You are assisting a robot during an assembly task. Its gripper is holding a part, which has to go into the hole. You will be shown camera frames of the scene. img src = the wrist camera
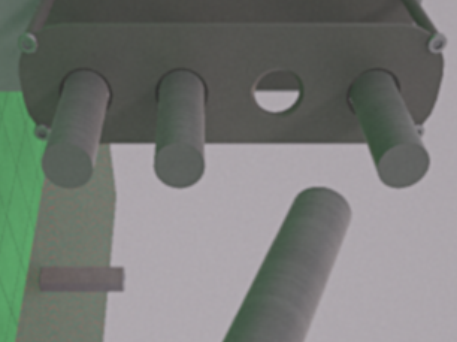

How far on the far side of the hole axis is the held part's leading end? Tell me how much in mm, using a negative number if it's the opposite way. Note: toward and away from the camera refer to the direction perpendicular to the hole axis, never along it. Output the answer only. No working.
-7
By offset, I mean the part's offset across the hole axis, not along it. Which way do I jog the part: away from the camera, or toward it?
away
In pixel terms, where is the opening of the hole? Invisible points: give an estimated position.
[277, 94]
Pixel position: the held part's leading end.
[321, 213]
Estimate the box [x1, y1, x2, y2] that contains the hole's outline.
[255, 72, 300, 114]
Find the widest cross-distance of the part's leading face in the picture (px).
62
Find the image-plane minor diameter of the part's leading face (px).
51
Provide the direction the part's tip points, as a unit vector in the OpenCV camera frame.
[0.36, -0.66, 0.66]
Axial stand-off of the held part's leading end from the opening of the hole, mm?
90 mm
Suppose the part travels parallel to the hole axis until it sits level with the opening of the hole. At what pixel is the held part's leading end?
[288, 71]
